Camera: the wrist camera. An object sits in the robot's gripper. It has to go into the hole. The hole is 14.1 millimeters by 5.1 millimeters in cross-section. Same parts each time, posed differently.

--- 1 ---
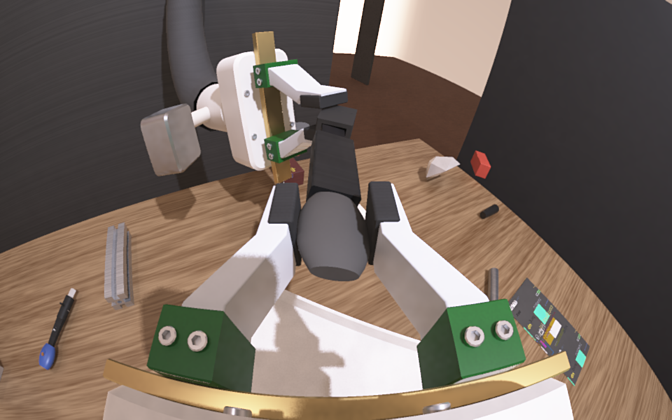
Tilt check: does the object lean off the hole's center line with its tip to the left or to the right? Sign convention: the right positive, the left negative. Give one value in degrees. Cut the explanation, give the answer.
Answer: -10

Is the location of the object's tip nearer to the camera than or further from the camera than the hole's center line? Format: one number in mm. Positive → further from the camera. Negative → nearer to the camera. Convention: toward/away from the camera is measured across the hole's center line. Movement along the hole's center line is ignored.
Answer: -1.8

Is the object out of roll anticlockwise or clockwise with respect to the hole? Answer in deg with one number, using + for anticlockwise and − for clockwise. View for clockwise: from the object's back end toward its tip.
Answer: -10

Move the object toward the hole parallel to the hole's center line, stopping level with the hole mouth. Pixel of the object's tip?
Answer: (333, 126)

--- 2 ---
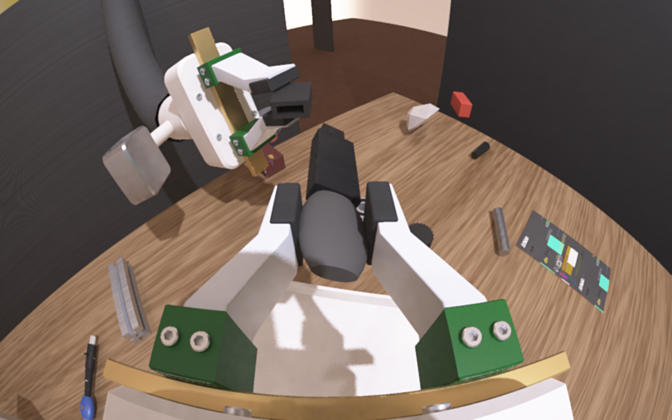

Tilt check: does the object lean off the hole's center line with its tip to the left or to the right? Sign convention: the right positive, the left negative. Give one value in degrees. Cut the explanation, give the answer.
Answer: 0

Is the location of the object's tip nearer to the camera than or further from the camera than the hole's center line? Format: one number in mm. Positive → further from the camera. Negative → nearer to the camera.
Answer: 9.2

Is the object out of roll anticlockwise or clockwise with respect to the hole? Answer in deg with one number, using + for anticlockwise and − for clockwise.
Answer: -28

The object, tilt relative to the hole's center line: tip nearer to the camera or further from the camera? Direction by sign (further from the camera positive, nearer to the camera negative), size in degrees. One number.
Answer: 6

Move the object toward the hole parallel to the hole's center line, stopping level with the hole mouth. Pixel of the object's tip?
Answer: (332, 129)

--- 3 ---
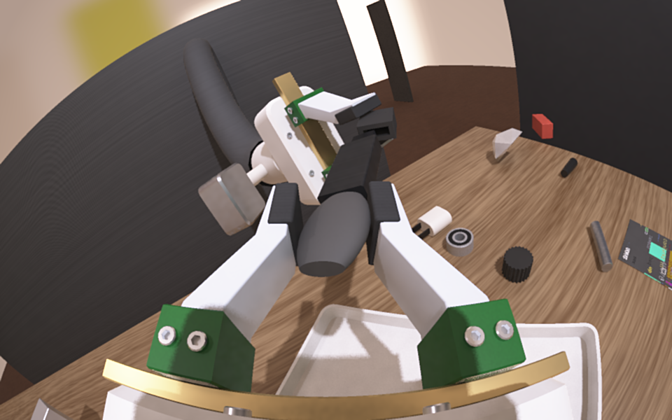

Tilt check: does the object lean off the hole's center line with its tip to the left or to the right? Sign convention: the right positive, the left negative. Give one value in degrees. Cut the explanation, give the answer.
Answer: 1

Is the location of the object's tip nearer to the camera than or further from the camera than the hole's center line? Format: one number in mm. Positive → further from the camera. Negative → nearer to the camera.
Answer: 2.7

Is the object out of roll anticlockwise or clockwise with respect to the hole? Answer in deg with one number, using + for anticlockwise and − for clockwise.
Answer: 9

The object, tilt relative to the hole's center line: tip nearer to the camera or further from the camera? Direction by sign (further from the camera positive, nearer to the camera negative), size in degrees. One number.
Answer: -2

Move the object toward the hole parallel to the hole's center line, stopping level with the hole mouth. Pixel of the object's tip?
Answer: (365, 134)

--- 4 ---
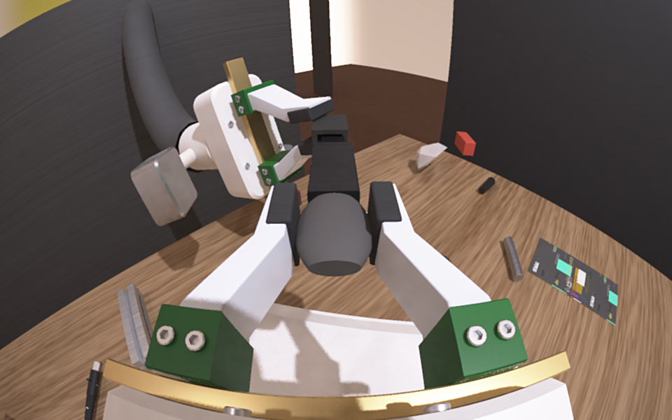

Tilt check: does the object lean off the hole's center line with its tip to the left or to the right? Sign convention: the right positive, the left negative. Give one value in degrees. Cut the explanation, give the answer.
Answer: 0

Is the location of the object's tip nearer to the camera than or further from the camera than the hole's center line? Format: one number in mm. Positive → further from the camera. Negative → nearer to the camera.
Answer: 0.5

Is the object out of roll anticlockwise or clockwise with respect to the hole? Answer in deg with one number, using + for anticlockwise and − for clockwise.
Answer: 1

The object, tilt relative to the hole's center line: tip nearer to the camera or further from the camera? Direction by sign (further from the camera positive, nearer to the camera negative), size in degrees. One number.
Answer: 1

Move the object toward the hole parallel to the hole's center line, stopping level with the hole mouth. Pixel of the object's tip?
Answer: (332, 139)

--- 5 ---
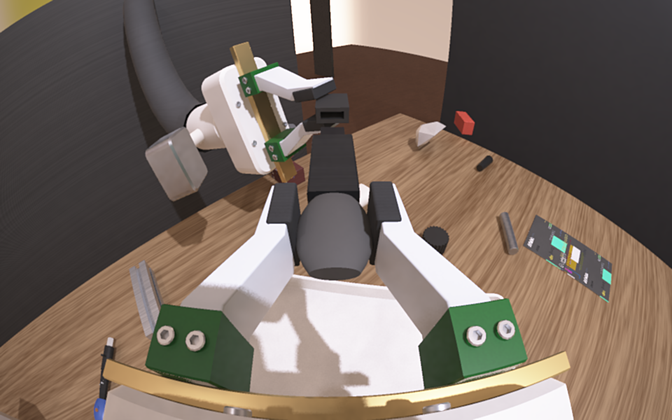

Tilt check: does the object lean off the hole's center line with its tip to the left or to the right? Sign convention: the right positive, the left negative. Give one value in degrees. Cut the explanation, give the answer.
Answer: 0

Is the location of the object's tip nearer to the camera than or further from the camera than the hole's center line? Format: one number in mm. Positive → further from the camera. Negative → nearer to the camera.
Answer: 0.0

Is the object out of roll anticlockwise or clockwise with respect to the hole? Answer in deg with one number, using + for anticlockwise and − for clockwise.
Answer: 0

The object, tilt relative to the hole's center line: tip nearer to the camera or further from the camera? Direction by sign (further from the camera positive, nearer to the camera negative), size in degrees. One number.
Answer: 0

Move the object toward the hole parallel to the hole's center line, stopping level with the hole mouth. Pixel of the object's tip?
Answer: (332, 115)

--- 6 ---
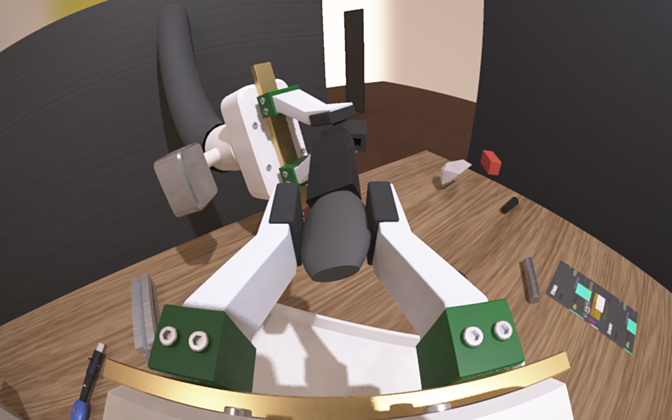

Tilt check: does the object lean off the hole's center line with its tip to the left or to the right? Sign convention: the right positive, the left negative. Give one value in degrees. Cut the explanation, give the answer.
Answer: -8

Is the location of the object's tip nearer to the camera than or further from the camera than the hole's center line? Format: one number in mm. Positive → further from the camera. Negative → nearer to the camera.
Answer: -6.0

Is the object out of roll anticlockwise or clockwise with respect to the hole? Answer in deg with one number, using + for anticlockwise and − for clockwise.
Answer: 25

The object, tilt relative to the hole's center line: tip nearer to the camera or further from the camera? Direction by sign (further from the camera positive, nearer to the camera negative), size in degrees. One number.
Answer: -6

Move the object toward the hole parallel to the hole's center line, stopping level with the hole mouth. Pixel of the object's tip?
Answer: (333, 128)

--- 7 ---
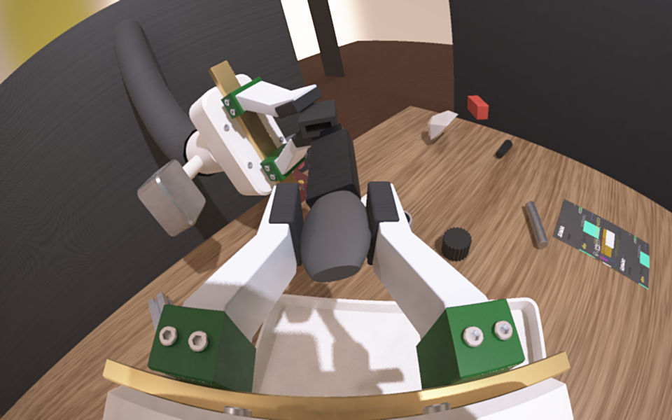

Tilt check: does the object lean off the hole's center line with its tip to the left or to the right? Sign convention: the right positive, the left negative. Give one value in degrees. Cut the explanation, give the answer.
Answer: 0

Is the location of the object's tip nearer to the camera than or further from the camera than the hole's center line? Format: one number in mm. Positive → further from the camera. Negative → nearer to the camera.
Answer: 0.8

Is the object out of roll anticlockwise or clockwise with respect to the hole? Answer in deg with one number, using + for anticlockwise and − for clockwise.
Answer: 15

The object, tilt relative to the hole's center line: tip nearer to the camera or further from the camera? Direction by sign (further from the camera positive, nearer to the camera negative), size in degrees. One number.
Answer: 0

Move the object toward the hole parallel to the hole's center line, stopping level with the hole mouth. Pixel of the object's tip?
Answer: (331, 129)
